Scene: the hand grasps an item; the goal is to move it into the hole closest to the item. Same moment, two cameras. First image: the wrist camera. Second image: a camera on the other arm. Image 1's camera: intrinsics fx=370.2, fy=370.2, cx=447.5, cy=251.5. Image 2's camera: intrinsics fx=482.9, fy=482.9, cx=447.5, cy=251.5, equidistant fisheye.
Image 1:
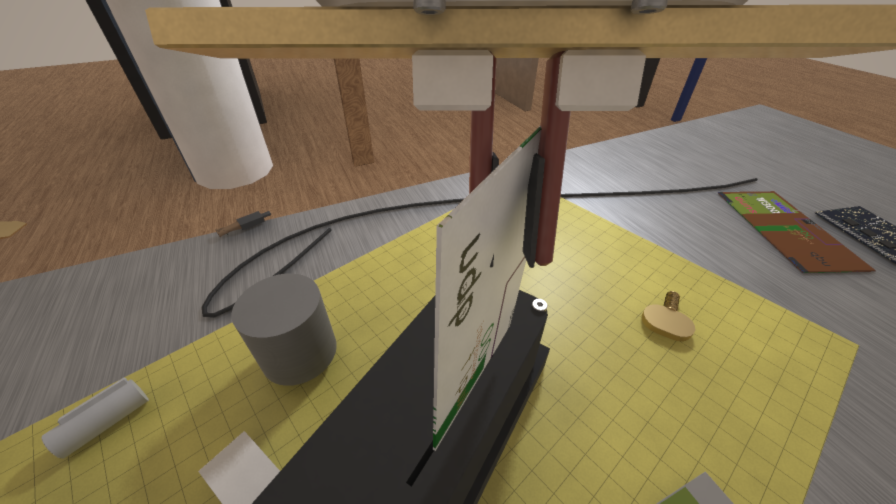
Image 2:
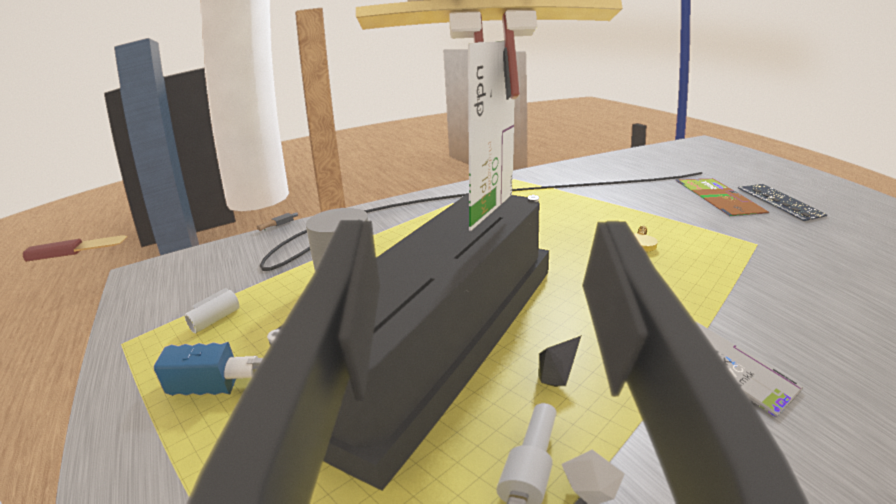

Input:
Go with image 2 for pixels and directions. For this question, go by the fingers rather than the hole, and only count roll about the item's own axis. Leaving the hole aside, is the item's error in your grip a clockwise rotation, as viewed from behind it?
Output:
Yes

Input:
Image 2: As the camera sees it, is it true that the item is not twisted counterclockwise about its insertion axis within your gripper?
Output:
Yes

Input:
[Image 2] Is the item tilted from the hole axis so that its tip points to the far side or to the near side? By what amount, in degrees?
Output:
far side, 1°

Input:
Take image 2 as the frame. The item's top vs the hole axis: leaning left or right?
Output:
right

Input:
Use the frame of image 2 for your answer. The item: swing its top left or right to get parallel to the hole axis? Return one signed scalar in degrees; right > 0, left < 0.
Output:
-2

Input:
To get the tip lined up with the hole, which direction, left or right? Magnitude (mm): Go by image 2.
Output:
left, 6.5 mm

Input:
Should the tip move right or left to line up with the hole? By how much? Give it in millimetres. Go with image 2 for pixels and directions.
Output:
left, 6.5 mm

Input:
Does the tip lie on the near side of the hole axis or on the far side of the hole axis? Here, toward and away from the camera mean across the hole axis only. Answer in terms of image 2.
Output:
far side

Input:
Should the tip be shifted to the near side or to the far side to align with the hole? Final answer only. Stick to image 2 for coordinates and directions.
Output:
near side

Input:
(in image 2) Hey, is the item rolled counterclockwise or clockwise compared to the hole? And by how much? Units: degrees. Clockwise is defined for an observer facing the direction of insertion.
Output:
counterclockwise, 1°
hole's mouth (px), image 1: (455, 410)
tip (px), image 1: (476, 379)
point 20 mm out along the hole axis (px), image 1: (456, 380)
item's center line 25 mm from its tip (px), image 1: (483, 337)
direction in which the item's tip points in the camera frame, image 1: [-0.03, 0.73, 0.68]
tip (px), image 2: (492, 211)
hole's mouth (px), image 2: (480, 236)
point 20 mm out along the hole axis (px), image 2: (479, 199)
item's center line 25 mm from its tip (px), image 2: (493, 164)
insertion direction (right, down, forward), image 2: [0.05, 0.90, 0.44]
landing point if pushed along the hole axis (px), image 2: (492, 230)
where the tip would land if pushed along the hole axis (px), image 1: (475, 395)

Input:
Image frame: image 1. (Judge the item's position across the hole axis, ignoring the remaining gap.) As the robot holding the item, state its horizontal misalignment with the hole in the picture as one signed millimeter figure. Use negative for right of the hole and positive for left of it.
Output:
-6.6 mm

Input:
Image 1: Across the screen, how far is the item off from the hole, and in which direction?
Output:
6.6 mm to the right

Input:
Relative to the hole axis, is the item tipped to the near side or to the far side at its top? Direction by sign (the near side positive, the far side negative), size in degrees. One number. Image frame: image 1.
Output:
1

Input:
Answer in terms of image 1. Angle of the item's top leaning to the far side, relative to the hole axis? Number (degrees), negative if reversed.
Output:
-1
